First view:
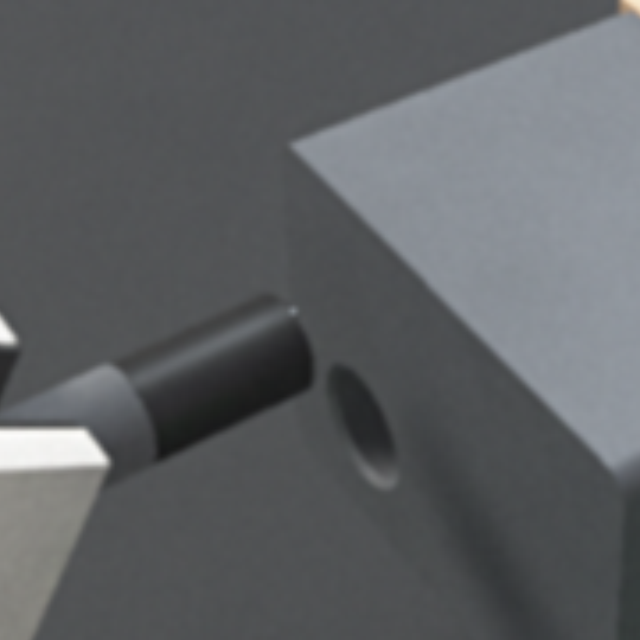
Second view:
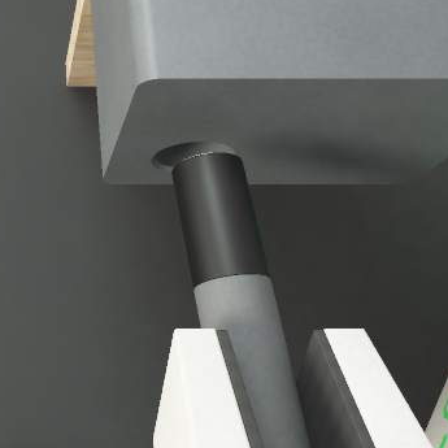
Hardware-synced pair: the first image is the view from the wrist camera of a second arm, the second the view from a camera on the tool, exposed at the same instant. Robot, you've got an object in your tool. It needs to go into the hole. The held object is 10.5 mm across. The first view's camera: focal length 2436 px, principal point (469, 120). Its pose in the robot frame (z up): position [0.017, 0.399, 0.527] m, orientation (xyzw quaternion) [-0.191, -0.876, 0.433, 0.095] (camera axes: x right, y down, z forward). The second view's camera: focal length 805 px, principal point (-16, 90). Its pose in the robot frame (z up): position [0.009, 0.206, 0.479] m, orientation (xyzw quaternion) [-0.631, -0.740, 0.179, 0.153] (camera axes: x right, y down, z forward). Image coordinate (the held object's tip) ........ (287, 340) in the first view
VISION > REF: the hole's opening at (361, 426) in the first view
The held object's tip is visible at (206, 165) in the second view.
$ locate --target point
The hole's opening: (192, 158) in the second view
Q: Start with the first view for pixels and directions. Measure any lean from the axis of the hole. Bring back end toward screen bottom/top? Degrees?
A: Toward screen top, 1.6°
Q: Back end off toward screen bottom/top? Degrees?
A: Toward screen bottom, 1.6°
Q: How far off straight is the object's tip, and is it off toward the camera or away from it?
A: 3.7°, away from the camera
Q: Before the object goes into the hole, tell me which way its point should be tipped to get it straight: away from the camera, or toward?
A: Toward
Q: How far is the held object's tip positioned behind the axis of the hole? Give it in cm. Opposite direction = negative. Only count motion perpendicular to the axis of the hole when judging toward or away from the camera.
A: -0.88
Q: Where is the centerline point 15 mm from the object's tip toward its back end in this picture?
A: (156, 402)
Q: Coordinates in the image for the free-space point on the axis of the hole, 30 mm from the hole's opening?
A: (96, 548)
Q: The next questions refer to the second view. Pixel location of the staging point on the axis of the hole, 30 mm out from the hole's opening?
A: (215, 340)
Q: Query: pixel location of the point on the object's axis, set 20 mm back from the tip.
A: (234, 298)
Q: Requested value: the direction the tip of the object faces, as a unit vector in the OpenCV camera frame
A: [-0.06, -0.87, 0.48]
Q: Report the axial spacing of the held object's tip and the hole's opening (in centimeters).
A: 0.69 cm
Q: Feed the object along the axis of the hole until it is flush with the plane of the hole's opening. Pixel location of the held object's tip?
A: (200, 123)
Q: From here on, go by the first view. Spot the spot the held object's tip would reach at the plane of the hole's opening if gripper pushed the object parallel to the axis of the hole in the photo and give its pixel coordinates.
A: (348, 314)
